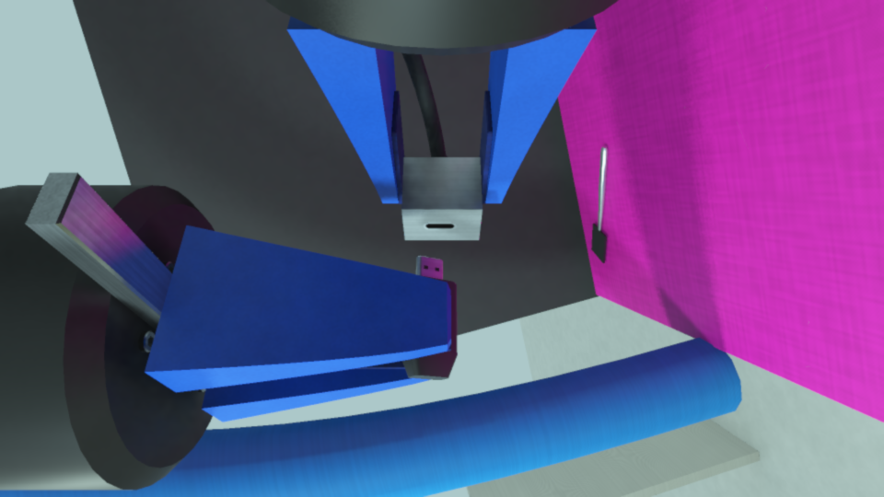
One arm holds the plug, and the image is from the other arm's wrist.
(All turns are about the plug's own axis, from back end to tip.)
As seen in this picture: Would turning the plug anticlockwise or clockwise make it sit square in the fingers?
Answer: anticlockwise

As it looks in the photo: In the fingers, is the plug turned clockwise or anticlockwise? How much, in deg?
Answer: 30° clockwise

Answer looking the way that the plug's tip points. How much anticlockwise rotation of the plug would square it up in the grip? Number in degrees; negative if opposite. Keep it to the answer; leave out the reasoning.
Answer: 30

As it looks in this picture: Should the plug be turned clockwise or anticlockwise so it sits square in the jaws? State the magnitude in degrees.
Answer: 30° anticlockwise
